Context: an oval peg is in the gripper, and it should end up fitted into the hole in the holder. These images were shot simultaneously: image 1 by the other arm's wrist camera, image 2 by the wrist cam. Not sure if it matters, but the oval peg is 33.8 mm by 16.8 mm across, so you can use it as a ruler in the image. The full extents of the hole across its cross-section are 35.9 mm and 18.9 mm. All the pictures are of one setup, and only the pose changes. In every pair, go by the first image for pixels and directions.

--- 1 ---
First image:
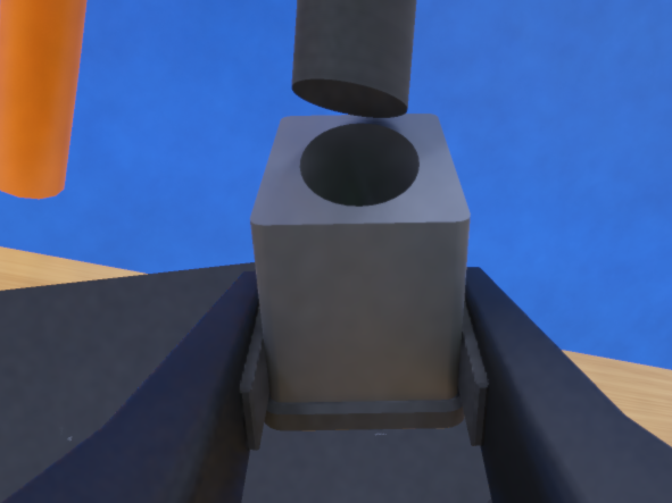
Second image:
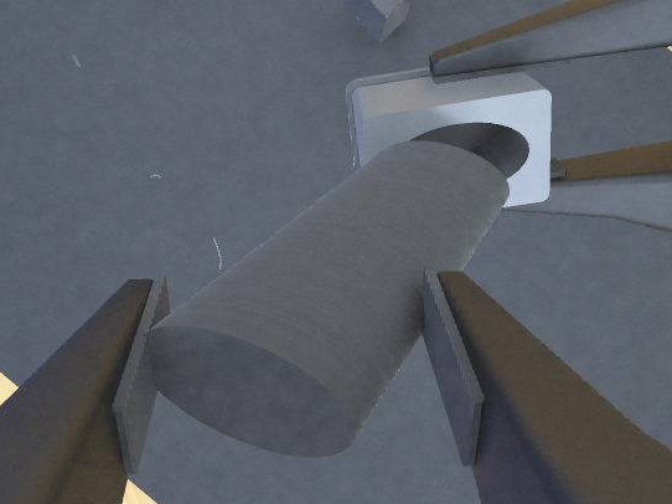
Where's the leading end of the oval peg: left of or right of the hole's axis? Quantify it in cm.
Left, 0.09 cm
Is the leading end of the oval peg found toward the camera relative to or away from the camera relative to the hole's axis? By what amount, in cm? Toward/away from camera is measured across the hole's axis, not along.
Away, 0.57 cm
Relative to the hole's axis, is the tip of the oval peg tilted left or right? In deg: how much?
Left, 6°
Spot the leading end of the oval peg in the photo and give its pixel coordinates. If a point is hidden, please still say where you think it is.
[352, 101]
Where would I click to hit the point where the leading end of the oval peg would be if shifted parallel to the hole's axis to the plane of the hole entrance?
[353, 146]

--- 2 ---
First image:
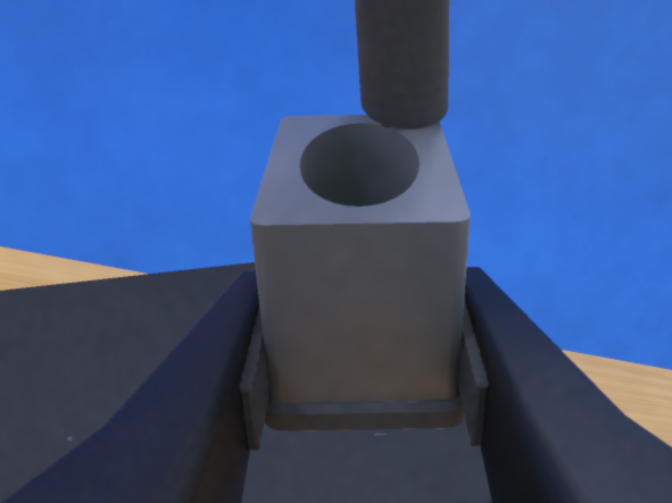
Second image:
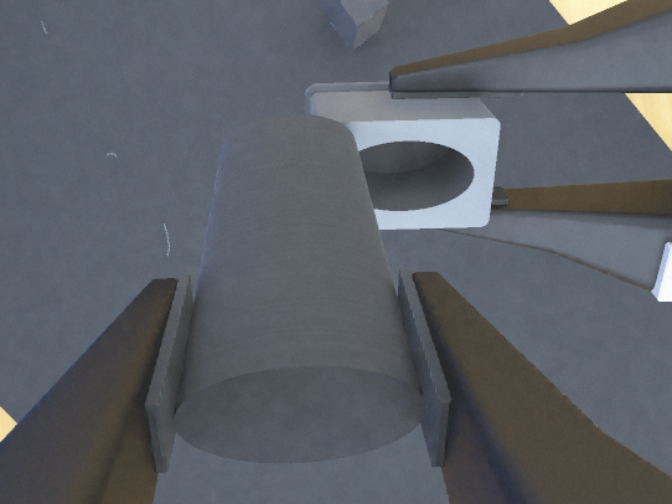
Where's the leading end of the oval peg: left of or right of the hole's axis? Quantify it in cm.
Right, 0.77 cm
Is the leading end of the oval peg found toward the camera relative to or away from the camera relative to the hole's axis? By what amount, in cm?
Away, 2.99 cm
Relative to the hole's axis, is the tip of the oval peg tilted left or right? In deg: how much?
Right, 2°
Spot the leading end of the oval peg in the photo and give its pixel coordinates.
[403, 100]
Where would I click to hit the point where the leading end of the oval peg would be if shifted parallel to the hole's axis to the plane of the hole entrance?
[403, 103]

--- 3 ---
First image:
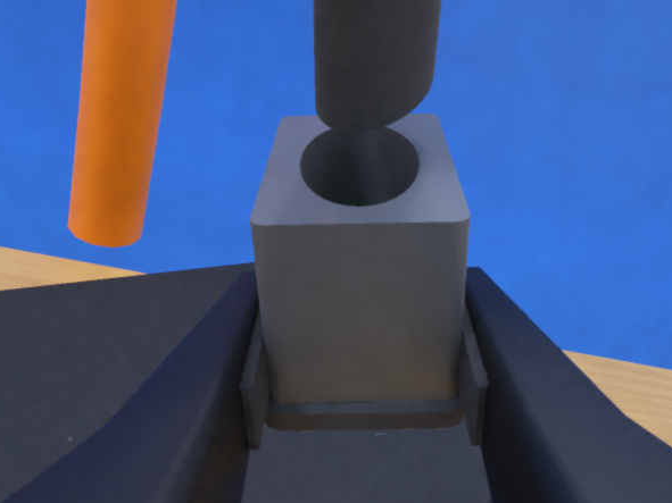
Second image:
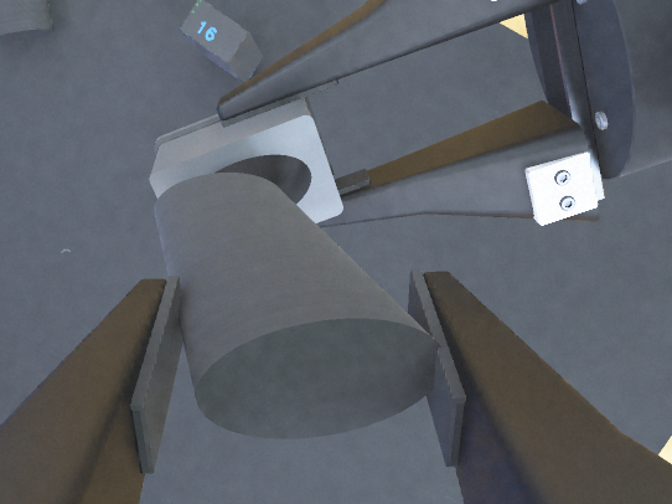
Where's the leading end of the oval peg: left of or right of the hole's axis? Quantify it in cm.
Right, 0.30 cm
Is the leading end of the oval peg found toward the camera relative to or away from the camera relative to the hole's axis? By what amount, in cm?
Away, 0.68 cm
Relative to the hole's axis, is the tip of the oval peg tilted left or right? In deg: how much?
Left, 3°
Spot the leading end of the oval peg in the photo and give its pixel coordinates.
[377, 83]
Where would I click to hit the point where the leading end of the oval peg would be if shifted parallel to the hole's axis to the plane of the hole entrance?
[377, 143]

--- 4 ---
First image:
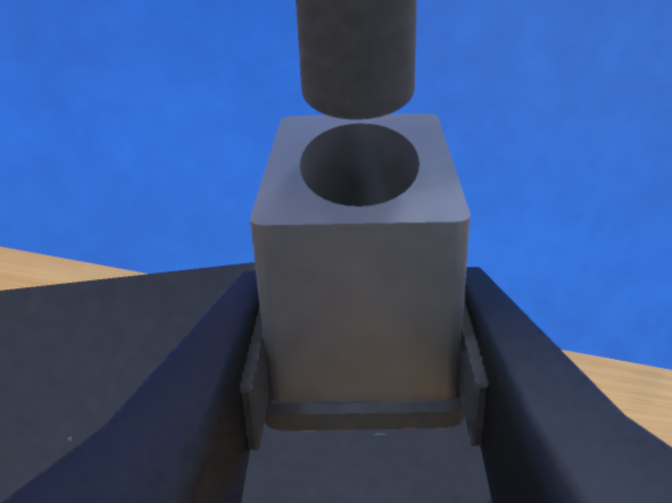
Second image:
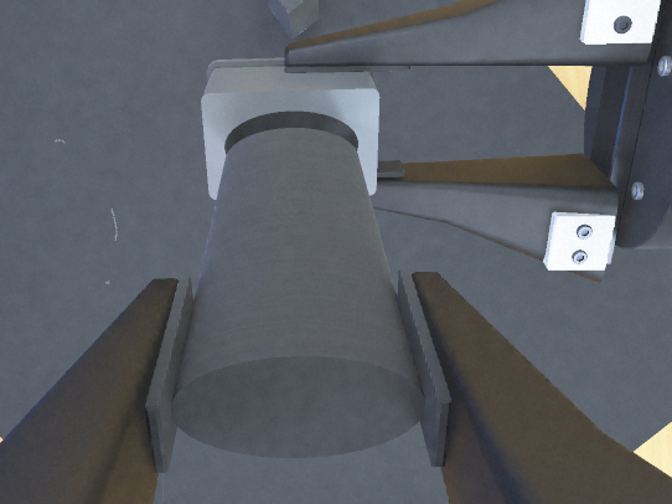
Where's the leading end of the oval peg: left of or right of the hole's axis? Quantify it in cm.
0.00 cm
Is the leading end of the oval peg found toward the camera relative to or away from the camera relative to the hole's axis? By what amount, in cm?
0.00 cm
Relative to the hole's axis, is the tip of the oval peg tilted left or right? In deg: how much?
0°
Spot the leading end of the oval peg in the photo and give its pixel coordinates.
[358, 84]
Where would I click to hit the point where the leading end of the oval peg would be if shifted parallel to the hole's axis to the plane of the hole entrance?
[359, 158]
